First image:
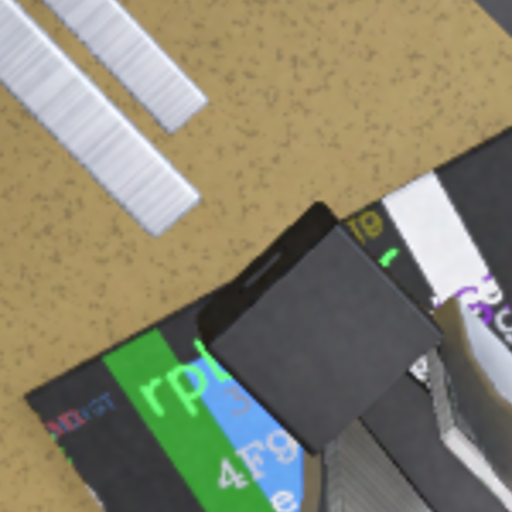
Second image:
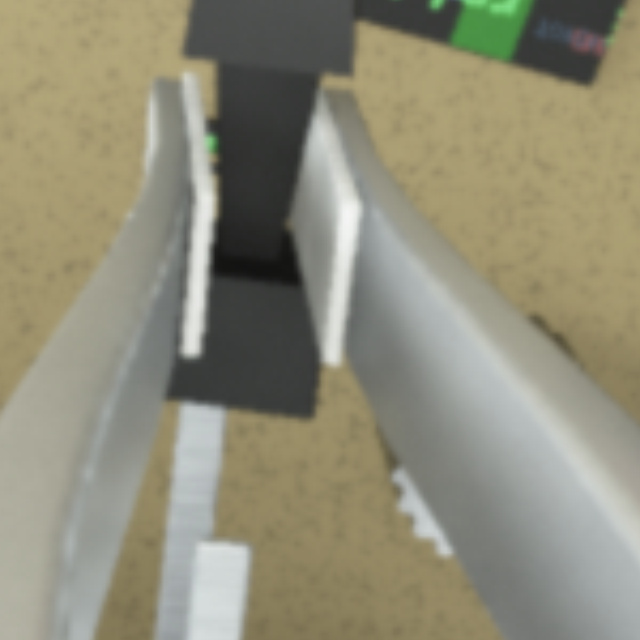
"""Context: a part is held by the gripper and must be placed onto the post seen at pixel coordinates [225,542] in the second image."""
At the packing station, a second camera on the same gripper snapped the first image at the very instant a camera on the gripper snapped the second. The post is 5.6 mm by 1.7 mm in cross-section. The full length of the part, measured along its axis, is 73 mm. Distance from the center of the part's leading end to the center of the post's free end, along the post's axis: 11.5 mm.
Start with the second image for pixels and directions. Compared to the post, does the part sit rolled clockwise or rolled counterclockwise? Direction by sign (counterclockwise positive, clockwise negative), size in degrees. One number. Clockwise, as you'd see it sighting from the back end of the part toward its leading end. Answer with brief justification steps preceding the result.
Across its leading end, its midline runs from (156, 366) to (317, 389)
Matched to the post, that would run from (155, 373) to (317, 382)
So it's rolled about 9° clockwise
Final answer: -9
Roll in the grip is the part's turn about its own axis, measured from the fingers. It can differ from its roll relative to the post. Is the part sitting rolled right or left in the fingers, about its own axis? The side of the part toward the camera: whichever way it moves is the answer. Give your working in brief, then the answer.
Across its leading end, its midline runs from (156, 366) to (317, 389)
Square in the fingers, that would run from (155, 373) to (317, 382)
So it's rolled about 9° left
Final answer: Left
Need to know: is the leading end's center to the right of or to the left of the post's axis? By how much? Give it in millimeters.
Left, 0.8 mm
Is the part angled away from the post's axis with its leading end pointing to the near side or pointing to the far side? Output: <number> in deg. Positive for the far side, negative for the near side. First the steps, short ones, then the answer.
If it were straight, the part would be seen about 62° from end-on
It's seen about 59° from end-on
Its back end leans 62 - 59 = 3° to the near side, so its leading end points to the far side
Final answer: 3
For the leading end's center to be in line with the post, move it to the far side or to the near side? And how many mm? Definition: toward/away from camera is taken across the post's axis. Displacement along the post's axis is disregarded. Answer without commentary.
Near side, 12.2 mm
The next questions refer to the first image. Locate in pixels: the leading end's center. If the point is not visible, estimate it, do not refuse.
(262, 270)
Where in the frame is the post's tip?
(178, 218)
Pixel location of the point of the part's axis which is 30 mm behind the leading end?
(473, 486)
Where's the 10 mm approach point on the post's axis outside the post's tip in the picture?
(259, 301)
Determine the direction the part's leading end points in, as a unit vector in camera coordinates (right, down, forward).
[-0.68, -0.69, -0.26]
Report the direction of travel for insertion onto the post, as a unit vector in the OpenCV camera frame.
[-0.66, -0.68, -0.31]
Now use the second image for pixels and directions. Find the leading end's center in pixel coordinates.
(236, 378)
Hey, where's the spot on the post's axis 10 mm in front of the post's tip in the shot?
(236, 452)
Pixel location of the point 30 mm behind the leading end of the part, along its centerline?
(265, 107)
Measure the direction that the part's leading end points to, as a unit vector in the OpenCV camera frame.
[-0.07, 0.93, 0.35]
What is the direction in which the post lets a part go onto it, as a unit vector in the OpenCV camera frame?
[-0.09, 0.95, 0.30]
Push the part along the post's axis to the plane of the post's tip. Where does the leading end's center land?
(224, 475)
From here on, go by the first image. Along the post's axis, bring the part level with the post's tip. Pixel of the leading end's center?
(177, 181)
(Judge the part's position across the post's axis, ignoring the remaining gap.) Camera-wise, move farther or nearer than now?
Nearer
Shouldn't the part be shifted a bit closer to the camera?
Yes
